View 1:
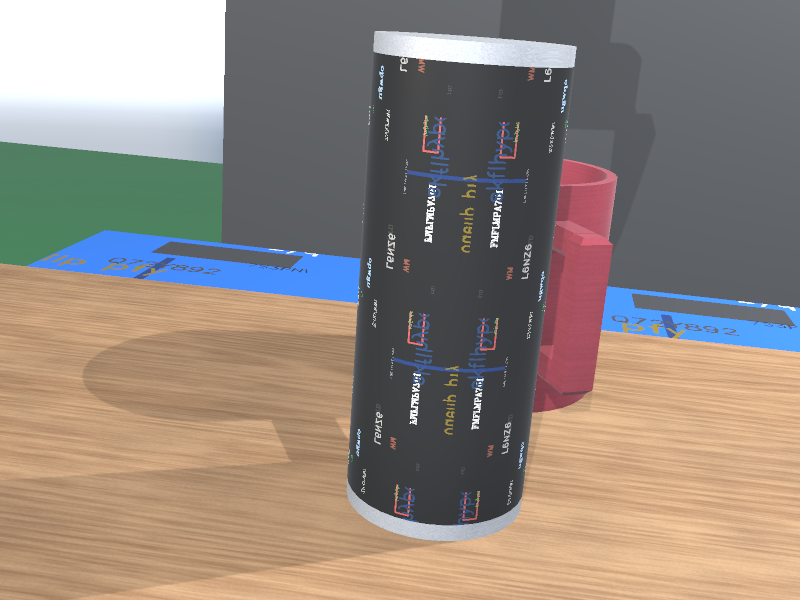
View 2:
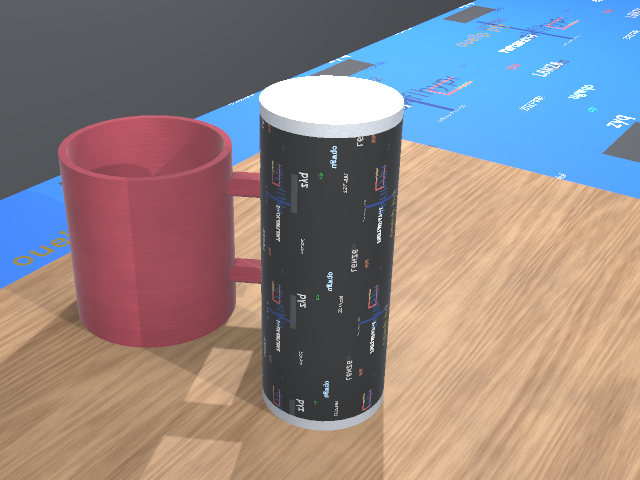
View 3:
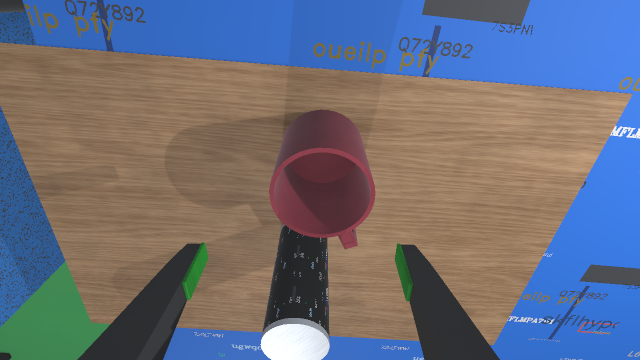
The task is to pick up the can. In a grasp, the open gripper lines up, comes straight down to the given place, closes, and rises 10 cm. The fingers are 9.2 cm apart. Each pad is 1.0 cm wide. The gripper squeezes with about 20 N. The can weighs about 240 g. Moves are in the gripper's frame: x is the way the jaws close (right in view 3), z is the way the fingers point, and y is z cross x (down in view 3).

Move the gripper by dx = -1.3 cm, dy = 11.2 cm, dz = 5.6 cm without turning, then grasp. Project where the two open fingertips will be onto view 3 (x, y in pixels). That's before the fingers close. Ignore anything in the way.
(236, 308) and (349, 309)

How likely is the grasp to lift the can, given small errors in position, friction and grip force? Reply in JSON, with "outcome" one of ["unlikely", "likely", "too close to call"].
{"outcome": "too close to call"}

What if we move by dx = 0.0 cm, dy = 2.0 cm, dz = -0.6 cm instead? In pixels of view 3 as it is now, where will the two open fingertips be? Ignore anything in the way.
(210, 289) and (393, 290)

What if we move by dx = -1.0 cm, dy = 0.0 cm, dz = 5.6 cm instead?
(218, 190) and (362, 191)

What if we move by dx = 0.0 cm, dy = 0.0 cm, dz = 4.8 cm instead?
(231, 197) and (380, 197)

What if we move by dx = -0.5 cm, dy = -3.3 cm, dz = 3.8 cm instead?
(208, 156) and (378, 156)
